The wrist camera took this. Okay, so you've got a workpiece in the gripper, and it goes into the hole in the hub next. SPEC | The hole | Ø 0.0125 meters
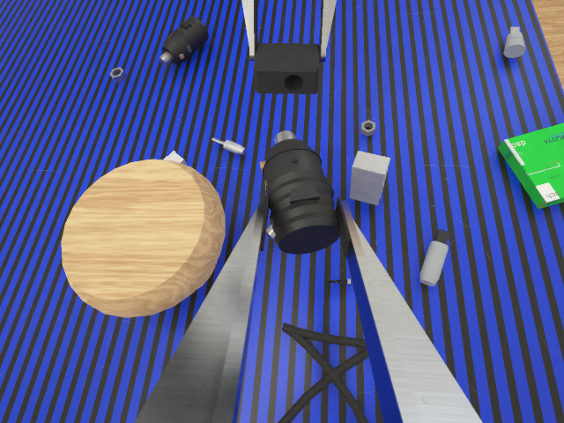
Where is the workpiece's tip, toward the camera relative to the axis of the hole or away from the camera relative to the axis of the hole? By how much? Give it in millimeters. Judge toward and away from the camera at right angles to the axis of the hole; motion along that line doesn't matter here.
0.5 mm away
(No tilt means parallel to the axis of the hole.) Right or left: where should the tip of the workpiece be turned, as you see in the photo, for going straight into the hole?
right
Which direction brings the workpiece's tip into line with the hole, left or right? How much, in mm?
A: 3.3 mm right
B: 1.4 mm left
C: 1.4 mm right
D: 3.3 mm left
A
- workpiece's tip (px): (284, 137)
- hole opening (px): (293, 83)
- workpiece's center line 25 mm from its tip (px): (293, 172)
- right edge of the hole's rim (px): (303, 83)
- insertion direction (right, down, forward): [0.06, -0.85, 0.52]
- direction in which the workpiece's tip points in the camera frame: [-0.17, -0.85, 0.50]
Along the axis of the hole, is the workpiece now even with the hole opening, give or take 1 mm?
no
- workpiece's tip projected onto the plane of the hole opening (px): (288, 83)
